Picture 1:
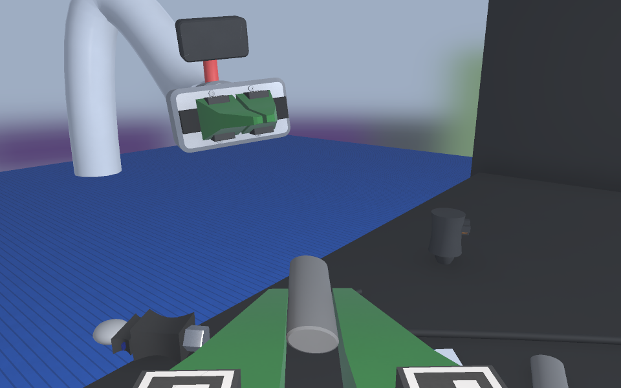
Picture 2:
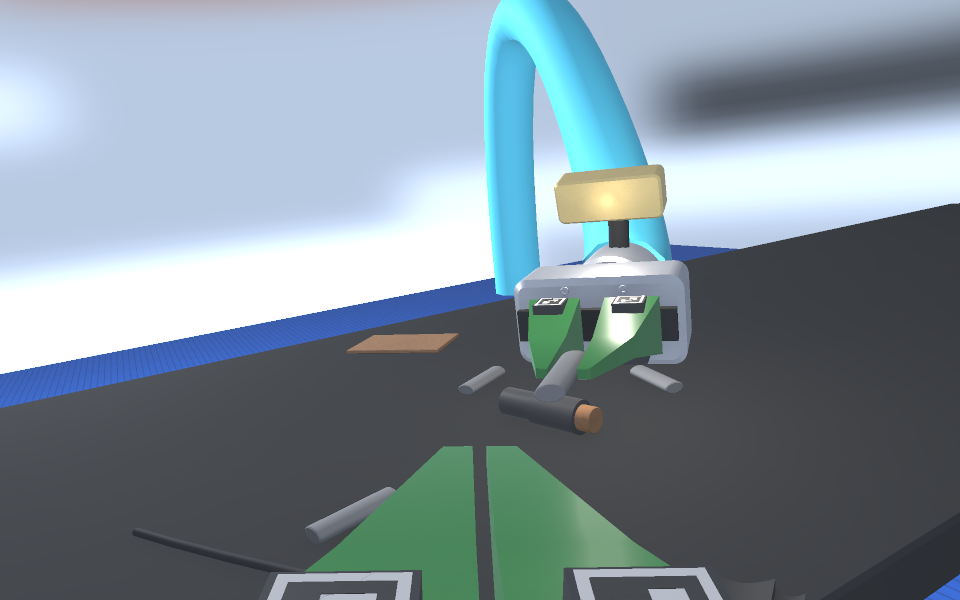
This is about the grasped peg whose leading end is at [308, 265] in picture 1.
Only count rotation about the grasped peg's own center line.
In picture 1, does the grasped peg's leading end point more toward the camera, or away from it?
away
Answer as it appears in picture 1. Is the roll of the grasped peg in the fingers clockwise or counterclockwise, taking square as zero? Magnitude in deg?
9° clockwise
